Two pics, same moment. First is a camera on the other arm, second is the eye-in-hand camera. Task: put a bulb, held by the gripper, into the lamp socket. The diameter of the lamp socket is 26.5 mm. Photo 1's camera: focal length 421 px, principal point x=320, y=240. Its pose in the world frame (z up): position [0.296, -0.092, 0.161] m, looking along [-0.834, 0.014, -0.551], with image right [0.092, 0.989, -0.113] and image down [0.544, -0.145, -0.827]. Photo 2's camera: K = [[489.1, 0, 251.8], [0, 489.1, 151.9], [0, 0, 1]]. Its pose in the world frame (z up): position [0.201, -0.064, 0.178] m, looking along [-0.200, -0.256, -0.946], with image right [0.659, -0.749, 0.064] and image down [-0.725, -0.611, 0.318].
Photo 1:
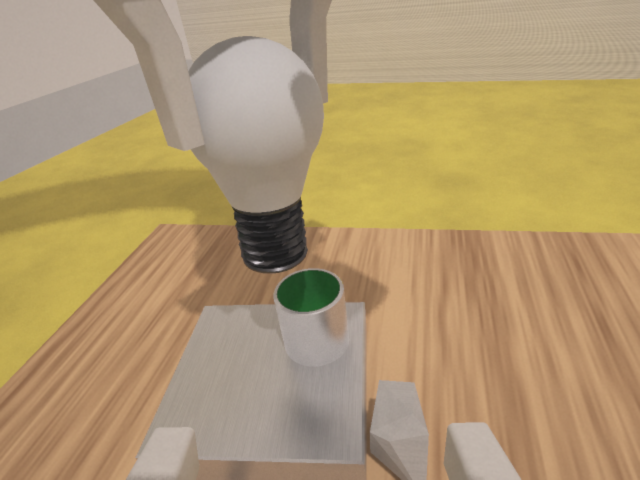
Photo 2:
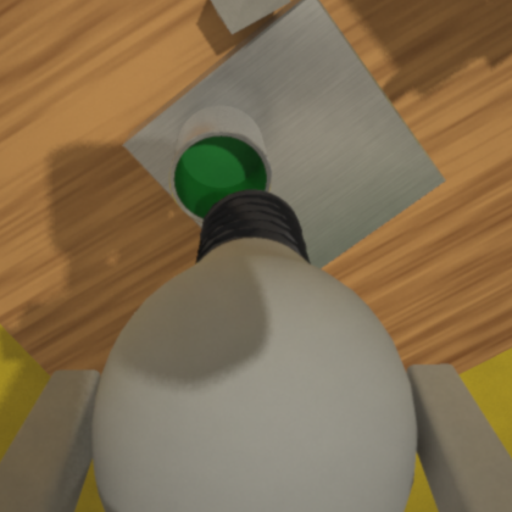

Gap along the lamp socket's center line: 19 mm
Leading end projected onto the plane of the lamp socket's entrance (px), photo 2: x=247, y=202

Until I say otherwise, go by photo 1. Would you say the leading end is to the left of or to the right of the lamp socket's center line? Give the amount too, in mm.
10 mm left

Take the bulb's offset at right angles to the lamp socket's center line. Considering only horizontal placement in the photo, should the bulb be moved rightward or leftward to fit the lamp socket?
It should be moved rightward.
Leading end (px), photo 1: x=275, y=255
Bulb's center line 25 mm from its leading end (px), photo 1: x=266, y=198
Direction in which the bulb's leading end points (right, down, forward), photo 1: [0.08, 0.85, 0.52]
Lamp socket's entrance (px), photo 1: x=308, y=289
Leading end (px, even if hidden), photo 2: x=251, y=233
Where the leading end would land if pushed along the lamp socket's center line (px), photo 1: x=283, y=292
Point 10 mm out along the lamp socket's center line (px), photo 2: x=220, y=194

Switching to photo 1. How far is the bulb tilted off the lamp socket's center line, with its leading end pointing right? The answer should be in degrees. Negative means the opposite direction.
-3

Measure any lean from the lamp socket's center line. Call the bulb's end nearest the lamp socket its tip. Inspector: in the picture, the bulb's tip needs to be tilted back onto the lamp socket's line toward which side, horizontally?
Right

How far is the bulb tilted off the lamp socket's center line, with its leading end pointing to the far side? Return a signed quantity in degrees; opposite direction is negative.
-2
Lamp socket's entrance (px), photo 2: x=220, y=180
